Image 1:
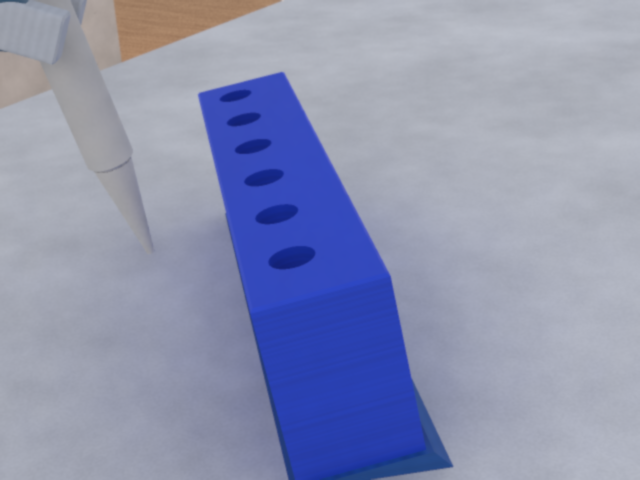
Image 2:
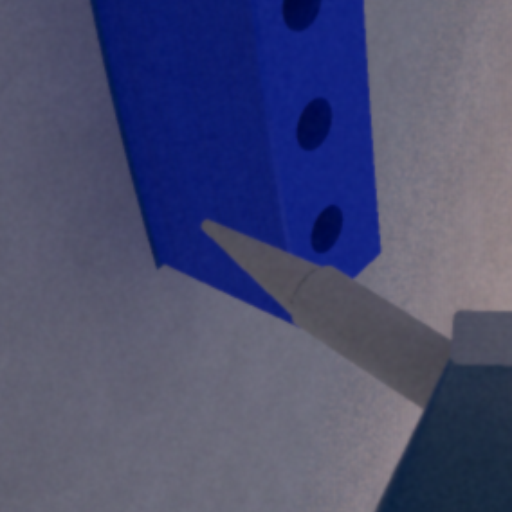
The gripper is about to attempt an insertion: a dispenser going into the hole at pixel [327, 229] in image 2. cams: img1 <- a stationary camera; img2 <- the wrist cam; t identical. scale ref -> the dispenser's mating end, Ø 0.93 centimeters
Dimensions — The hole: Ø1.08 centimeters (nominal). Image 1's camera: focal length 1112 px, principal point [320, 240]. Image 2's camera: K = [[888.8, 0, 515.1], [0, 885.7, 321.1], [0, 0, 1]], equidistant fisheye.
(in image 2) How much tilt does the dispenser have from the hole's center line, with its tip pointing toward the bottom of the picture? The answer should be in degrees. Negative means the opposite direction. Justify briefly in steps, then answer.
Tip at [205, 224]
30 mm back along its center line: [330, 306]
If it were straight, that would be at [340, 280]
The difference has a component of 27.4 px toward the bottom of the picture
At about 6.36 px/mm, that's 27.4 / 6.36 = 4.3 mm
Its rear end leans asin(4.3 / 30) = 8° that way, so its tip points toward the top of the picture
Answer: -8
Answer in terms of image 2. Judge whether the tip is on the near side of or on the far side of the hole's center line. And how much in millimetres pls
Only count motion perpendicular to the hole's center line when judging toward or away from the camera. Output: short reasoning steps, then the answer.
Image 2: tip at [205, 224], hole at [327, 229]
Image 1: tip at [150, 251], hole at [291, 257]
Let g be the gap along the axis, d the offset away from image 2's camera, and s the offset downward in image 2
s ≈ 7.7 mm
In image 2 it looks -20.4 mm out along the axis: 0.84 g + 0.54 d - 0.01 s = -20.4
In image 1 it looks 9.3 mm out along the axis: 0.9 g - 0.3 d - 0.31 s = 9.3
Solving: g = 0.3 mm, d = -38.1 mm
Answer: 38.1 mm to the near side
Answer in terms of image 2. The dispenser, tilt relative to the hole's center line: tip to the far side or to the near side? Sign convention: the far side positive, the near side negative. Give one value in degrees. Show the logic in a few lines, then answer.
Tip at [205, 224]
30 mm back along its center line: [330, 306]
If it were straight, that would be at [340, 280]
The difference has a component of 2.6 px to the far side
At about 3.27 px/mm, that's 2.6 / 3.27 = 0.8 mm
Its rear end leans asin(0.8 / 30) = 2° that way, so its tip points to the near side
Answer: -2
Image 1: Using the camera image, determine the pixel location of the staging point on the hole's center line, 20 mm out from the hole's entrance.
[271, 176]
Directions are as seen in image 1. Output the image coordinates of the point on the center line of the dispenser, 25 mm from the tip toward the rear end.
[112, 164]
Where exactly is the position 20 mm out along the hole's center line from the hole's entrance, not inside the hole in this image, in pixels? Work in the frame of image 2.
[405, 259]
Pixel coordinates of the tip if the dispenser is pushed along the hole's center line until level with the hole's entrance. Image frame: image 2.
[204, 223]
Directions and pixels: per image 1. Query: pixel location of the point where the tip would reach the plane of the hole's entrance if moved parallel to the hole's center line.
[151, 252]
